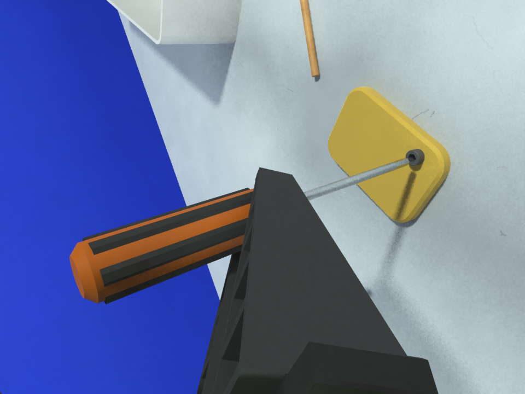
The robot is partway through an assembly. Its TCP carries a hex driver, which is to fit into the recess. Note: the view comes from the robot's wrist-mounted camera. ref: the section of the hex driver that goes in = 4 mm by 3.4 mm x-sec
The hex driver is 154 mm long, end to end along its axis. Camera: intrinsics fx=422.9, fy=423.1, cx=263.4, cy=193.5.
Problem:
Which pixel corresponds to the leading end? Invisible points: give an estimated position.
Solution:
(406, 161)
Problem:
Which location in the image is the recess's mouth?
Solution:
(411, 158)
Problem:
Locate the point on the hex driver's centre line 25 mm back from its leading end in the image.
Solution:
(371, 173)
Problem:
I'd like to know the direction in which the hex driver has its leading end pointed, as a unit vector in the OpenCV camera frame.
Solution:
[0.81, -0.26, 0.53]
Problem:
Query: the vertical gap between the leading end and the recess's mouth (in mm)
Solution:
5.6
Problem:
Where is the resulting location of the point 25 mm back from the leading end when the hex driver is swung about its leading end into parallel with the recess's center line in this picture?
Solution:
(371, 170)
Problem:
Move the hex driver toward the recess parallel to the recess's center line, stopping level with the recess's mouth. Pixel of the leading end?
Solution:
(413, 159)
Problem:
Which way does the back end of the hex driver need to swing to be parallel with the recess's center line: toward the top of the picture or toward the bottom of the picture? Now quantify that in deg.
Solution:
3.2° up
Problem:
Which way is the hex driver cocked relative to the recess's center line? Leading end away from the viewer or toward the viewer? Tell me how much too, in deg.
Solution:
1.0° toward
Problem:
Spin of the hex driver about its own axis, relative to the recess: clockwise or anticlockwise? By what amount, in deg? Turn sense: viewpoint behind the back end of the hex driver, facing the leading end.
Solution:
Can't tell exactly from this view: somewhere between 16.0° clockwise and 19.0° anticlockwise. I'd look again from closer, or from another side.
